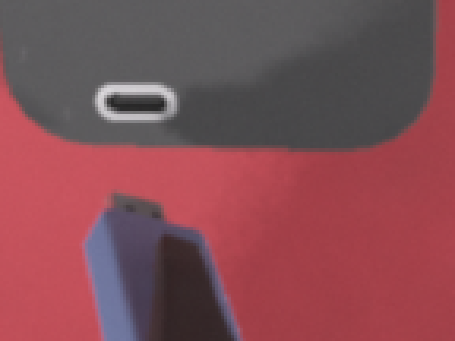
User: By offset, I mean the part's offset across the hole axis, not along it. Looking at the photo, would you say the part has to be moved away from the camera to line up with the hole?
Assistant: No
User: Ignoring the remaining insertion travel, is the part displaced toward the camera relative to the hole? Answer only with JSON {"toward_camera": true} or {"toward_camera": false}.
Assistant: {"toward_camera": false}
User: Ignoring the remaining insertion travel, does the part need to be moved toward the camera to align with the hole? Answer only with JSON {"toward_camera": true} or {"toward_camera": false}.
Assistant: {"toward_camera": true}
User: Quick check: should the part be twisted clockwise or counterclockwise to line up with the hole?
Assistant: counterclockwise
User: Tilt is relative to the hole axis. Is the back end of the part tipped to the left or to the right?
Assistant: right
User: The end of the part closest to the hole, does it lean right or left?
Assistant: It leans left.
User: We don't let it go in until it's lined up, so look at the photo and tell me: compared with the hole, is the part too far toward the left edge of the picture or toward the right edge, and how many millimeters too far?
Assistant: Toward the right edge, 4 mm
